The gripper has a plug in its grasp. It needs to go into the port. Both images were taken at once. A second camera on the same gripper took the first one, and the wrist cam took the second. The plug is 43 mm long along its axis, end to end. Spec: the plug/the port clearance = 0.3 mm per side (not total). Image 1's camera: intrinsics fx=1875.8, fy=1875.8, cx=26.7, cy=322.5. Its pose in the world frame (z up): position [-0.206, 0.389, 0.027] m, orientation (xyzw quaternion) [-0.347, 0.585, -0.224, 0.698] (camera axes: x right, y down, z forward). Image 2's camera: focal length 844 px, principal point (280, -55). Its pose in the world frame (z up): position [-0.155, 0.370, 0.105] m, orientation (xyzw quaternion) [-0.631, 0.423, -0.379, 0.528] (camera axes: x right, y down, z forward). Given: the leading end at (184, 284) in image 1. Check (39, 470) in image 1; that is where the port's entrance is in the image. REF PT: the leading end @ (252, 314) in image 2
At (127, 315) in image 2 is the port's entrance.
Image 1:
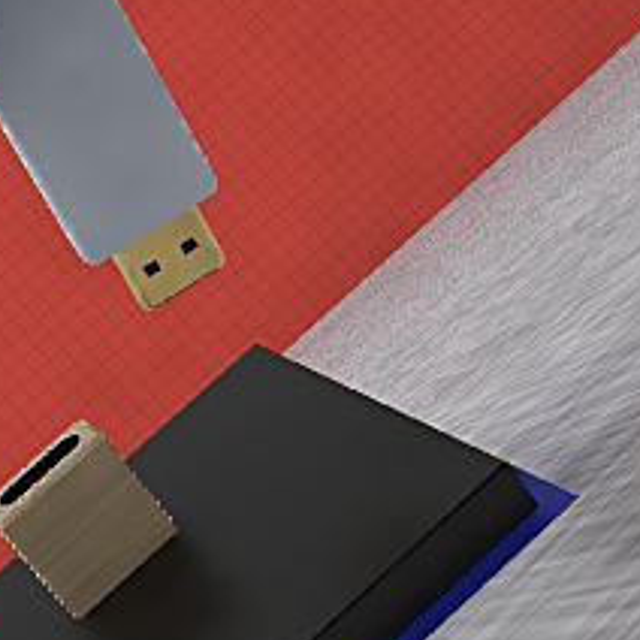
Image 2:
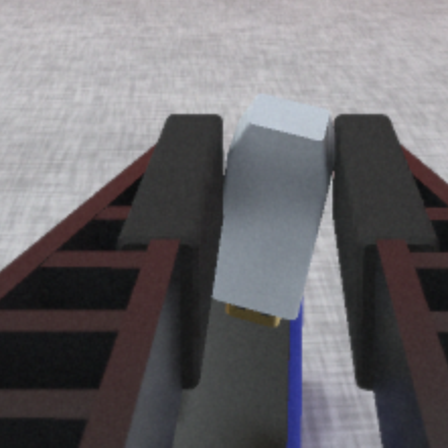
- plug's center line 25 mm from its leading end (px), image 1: (41, 36)
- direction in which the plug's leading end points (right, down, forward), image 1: [0.49, 0.78, 0.38]
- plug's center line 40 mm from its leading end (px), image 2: (286, 136)
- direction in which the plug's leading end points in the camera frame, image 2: [-0.12, 0.79, 0.59]
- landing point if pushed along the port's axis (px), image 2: (252, 334)
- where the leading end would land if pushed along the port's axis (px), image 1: (217, 327)

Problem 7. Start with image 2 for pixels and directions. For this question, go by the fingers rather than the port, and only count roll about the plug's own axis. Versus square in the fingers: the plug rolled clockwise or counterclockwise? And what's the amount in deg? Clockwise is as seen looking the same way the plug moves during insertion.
clockwise, 12°

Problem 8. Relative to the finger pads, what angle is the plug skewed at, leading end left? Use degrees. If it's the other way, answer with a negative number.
7

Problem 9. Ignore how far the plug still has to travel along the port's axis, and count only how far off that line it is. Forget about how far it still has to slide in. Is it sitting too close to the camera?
Yes

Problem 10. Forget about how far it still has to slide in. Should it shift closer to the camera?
No

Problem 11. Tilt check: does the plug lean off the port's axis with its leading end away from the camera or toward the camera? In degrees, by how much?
away, 4°

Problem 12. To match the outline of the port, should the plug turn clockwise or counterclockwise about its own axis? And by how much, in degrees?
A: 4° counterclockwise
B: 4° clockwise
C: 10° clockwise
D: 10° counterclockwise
D

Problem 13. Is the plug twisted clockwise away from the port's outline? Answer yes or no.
Yes

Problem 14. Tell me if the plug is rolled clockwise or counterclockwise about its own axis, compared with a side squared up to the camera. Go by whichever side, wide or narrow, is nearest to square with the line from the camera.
clockwise

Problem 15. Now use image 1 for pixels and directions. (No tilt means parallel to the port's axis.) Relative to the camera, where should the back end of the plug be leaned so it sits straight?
Away from the camera

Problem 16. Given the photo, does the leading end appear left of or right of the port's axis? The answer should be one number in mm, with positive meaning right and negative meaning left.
19.6
